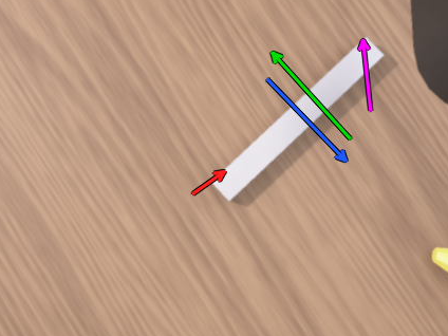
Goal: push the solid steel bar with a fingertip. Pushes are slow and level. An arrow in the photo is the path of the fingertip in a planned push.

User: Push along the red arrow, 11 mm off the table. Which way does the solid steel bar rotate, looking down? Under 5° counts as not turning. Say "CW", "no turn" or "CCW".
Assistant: no turn

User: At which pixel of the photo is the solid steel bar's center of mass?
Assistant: (297, 119)

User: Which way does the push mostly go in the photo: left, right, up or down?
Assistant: right

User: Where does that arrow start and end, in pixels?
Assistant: From (193, 193) to (224, 171)
